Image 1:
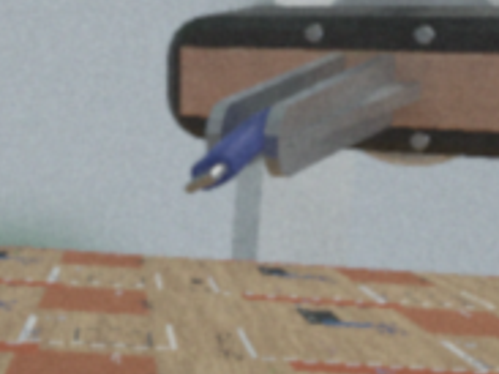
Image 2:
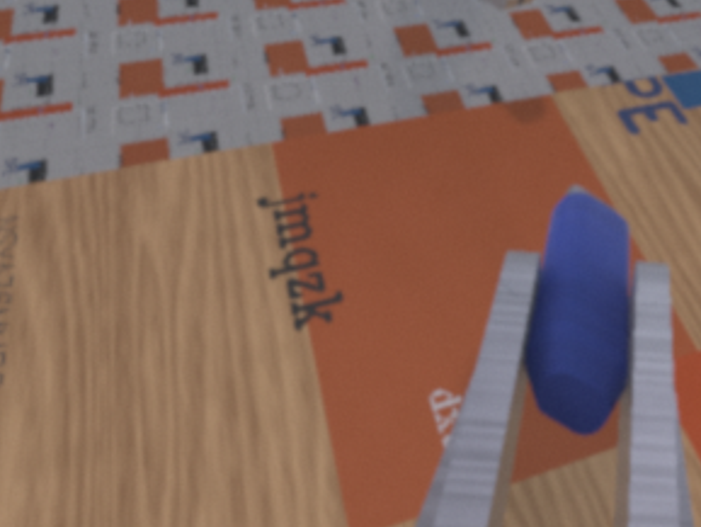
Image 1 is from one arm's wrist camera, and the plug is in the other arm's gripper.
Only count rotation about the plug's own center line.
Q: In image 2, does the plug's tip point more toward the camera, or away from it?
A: Away
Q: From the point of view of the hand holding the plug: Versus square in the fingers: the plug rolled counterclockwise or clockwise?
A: Clockwise
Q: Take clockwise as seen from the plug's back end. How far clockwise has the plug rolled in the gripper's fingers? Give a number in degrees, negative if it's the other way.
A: 29
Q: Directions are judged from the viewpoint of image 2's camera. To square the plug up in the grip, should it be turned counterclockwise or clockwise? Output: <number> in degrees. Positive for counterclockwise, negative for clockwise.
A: 29
